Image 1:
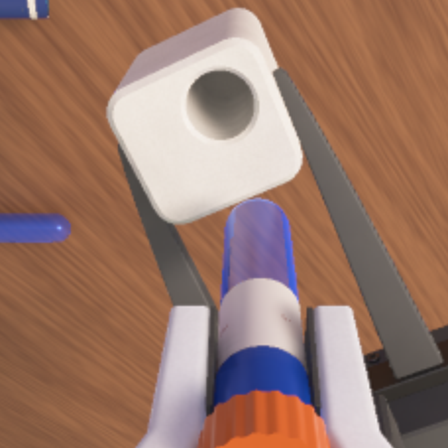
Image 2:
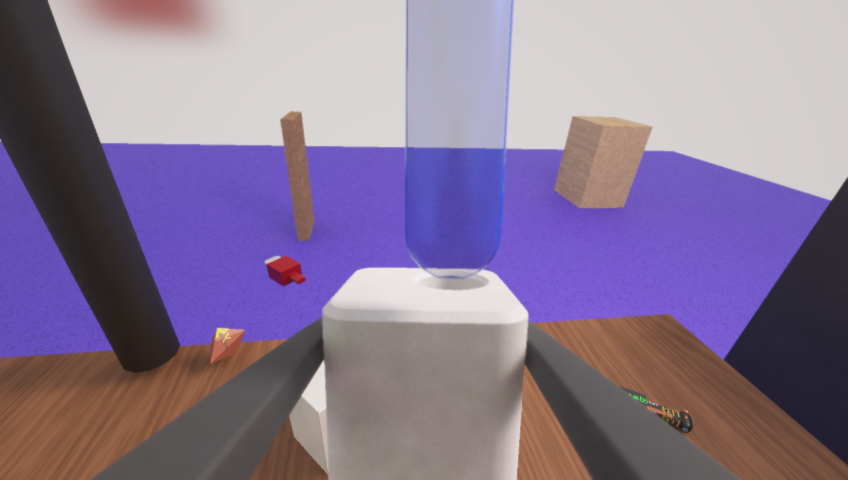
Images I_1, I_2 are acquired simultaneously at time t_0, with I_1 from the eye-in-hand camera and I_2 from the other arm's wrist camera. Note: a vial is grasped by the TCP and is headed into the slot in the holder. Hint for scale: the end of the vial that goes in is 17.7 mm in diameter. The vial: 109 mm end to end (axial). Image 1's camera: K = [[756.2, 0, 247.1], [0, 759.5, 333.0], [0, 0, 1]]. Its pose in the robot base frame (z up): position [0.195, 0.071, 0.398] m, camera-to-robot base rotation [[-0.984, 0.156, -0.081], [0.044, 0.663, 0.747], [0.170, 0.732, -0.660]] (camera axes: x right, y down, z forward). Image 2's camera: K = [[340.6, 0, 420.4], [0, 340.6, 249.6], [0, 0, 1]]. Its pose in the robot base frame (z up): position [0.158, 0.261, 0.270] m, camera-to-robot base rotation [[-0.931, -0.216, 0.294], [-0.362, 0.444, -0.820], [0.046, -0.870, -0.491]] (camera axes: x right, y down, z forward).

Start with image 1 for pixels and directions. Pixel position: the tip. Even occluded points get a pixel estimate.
[257, 219]
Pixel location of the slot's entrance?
[219, 107]
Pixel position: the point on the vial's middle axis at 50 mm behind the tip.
[259, 305]
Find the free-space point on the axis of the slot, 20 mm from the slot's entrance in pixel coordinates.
[217, 127]
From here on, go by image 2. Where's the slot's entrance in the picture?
[450, 279]
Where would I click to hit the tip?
[451, 277]
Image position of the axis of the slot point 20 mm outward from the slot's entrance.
[452, 208]
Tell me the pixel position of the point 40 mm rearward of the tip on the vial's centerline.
[457, 48]
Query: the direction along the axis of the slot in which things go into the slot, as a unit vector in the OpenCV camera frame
[-0.01, 0.98, 0.17]
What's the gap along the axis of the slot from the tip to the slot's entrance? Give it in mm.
8 mm
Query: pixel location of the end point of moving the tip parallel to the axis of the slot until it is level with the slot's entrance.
[449, 319]
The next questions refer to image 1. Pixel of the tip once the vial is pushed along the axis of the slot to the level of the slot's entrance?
[256, 208]
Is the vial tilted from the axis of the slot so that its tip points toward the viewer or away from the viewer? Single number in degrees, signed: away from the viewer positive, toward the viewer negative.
0
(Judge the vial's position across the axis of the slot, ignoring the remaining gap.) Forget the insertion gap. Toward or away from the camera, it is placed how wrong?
Too far away from the camera
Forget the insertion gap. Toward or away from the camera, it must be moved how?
Toward the camera
